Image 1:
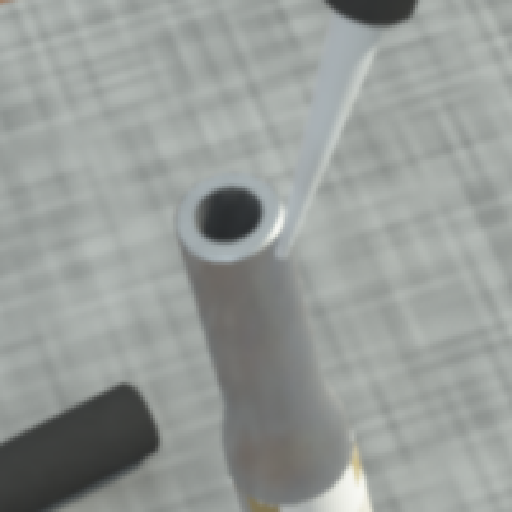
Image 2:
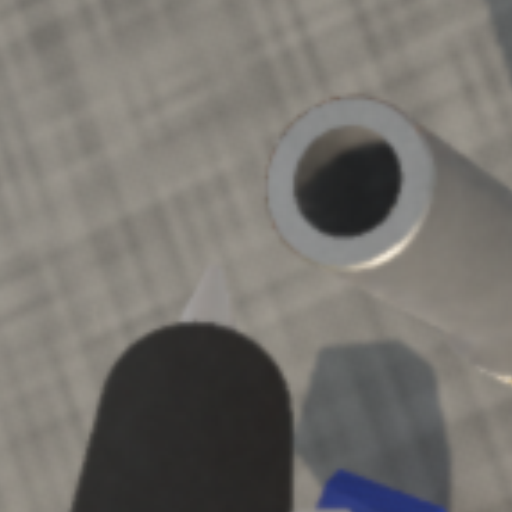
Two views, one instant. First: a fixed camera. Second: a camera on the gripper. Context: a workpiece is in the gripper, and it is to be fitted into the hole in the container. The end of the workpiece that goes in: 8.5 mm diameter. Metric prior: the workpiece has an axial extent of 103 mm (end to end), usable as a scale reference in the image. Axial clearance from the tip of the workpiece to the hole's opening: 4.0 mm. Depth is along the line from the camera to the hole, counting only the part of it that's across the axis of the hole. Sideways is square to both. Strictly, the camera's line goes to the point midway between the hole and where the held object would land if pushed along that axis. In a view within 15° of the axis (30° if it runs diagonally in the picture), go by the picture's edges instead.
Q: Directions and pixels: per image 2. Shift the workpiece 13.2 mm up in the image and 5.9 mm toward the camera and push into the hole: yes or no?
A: No. Tilt the workpiece's tail end 11° up in the image and 28° away from the camera, pivoting on its tip. Then make that move, and push it straight in.
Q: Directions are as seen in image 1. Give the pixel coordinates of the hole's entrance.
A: [228, 214]
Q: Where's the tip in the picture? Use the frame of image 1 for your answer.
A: [281, 255]
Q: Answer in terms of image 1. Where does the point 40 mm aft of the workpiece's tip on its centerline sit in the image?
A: [354, 32]
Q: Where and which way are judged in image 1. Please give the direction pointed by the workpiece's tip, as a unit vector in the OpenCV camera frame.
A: [-0.27, 0.85, 0.46]
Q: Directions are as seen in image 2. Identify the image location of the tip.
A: [214, 273]
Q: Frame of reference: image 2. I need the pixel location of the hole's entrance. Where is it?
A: [347, 181]
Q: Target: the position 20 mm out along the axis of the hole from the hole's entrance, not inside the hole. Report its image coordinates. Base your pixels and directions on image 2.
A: [272, 136]
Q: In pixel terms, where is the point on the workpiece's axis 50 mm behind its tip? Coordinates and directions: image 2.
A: [193, 430]
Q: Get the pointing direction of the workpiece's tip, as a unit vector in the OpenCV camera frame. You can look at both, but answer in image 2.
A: [-0.03, -0.17, 0.99]
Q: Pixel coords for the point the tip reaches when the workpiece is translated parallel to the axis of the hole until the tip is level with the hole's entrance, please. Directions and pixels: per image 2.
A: [230, 280]
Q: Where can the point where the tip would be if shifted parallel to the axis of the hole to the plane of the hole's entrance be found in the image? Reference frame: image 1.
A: [285, 271]
